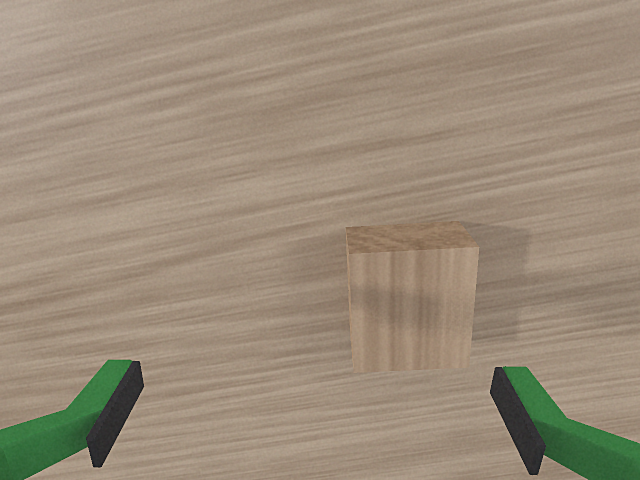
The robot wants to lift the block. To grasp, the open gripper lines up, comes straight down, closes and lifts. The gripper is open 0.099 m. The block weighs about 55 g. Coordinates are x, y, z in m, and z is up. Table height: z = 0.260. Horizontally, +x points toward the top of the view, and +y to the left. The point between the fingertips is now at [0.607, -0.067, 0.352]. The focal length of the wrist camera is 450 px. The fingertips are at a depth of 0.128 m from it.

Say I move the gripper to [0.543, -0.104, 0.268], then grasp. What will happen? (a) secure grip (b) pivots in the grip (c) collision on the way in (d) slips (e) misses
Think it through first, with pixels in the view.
Open fingertips: [295, 365] and [489, 369]
Their height above the table: 0.008 m
Way in: clear.
Between the pads: nothing. They close 0.009 m to the side of it.
Answer: e
